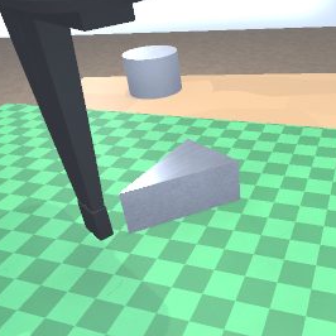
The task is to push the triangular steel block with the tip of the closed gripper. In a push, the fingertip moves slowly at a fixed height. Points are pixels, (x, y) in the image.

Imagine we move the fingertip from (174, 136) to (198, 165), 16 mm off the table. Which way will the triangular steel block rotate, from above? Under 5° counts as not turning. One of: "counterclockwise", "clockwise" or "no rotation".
clockwise
